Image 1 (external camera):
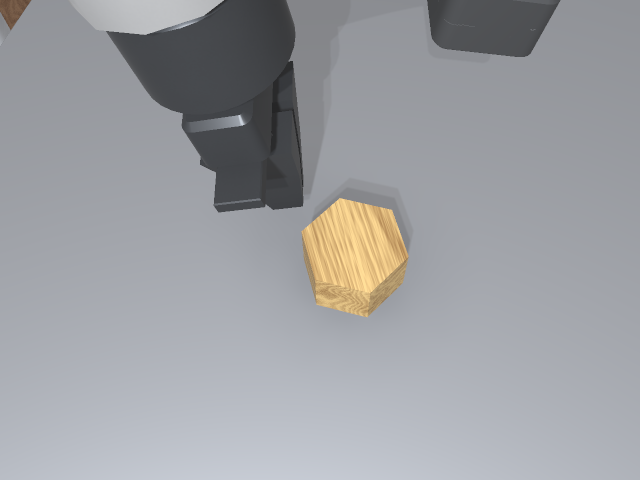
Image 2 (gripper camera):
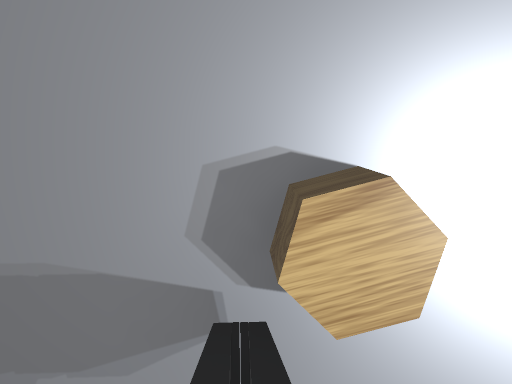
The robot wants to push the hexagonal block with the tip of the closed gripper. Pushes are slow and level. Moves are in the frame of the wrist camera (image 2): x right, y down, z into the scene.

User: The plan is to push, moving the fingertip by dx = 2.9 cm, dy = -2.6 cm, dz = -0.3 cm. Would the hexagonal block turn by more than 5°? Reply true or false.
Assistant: false

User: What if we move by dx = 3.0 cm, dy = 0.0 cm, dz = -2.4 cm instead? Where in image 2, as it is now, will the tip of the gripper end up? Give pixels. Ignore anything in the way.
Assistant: [358, 375]

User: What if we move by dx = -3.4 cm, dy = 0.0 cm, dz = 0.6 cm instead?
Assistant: [137, 332]
